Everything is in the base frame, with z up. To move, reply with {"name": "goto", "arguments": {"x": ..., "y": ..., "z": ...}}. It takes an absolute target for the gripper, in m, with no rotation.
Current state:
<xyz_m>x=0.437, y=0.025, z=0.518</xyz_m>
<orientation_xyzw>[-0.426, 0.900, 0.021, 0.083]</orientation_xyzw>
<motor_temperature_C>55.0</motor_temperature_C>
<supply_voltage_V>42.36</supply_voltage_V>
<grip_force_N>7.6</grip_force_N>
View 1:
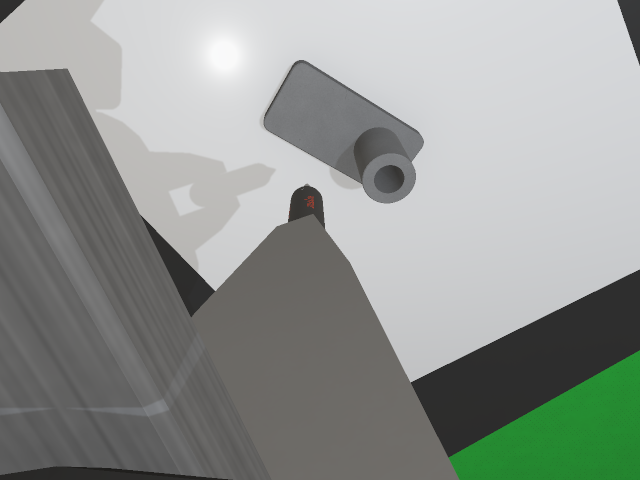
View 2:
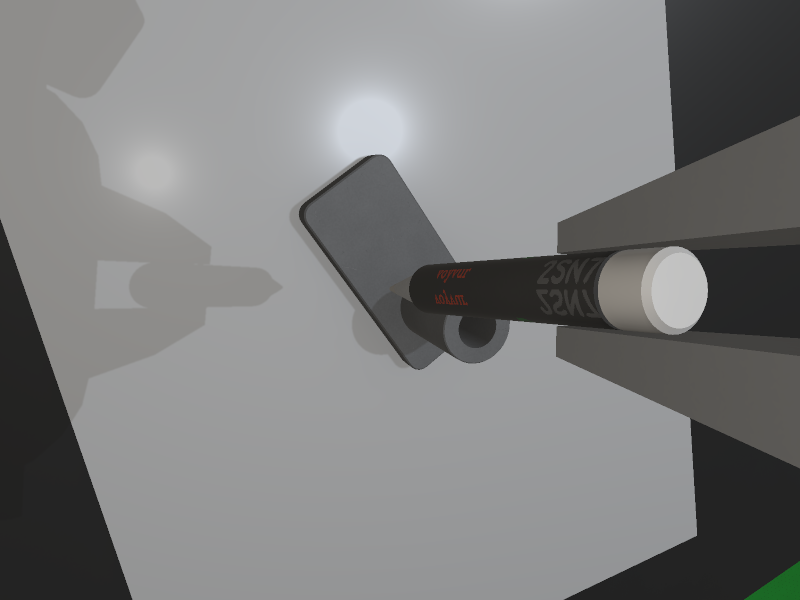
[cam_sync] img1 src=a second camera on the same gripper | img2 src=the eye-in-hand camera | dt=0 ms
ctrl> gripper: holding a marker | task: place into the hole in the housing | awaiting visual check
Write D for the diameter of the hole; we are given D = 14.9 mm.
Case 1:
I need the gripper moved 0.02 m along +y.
{"name": "goto", "arguments": {"x": 0.437, "y": 0.045, "z": 0.518}}
